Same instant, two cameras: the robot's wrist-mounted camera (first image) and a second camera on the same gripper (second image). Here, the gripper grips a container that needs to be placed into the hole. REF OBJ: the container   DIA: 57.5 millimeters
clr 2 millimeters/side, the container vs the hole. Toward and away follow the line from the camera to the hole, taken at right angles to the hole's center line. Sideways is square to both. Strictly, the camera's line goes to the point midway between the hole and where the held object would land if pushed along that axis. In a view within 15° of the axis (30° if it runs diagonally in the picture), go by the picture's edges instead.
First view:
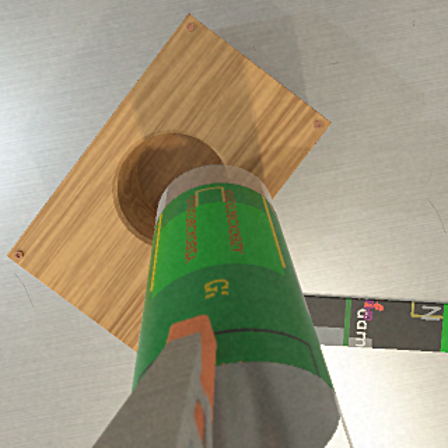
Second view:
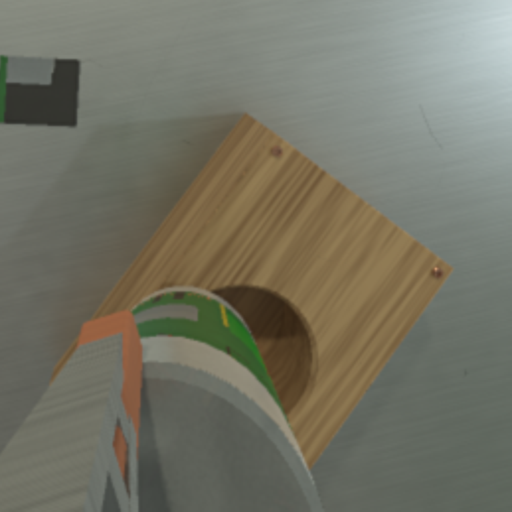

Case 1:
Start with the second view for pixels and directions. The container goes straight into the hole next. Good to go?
Not yet. Tilt the container's tail end 2 degrees right and 22 degrees farther from the camera, pivoting on its leading end. Move the container 22 mm right and 12 mm farther from the camera. Then guide it straight in.
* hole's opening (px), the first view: [172, 190]
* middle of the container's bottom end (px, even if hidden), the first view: [215, 211]
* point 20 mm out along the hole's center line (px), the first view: [165, 200]
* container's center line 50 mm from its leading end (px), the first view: [223, 296]
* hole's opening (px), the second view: [240, 364]
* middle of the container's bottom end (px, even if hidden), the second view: [184, 369]
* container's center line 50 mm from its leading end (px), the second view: [176, 419]
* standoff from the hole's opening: 13 mm
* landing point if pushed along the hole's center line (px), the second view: [181, 347]
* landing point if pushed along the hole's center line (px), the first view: [217, 204]
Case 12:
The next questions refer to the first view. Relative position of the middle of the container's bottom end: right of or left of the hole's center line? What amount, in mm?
right, 25 mm
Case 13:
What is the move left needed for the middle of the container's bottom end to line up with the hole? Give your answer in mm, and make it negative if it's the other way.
25
